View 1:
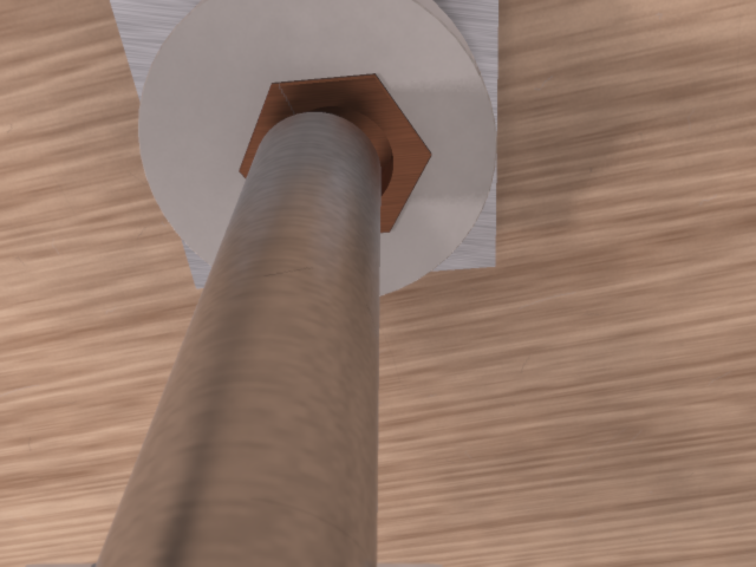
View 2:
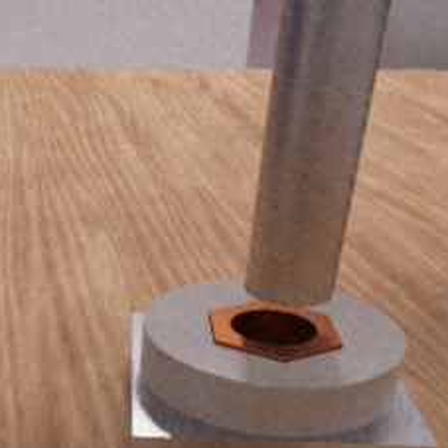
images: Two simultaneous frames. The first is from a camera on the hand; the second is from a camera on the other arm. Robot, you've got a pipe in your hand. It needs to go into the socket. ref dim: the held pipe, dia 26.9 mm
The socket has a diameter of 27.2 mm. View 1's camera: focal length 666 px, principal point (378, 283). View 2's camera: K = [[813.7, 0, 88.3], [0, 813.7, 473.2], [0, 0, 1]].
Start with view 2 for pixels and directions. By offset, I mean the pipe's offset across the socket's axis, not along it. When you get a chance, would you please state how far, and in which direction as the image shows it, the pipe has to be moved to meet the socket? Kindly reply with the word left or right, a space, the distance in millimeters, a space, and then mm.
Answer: left 2.6 mm

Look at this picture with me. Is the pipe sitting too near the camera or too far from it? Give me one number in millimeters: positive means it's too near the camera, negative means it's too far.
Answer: -3.1 mm

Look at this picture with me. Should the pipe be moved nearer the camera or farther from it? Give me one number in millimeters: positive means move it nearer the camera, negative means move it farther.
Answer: +3.1 mm
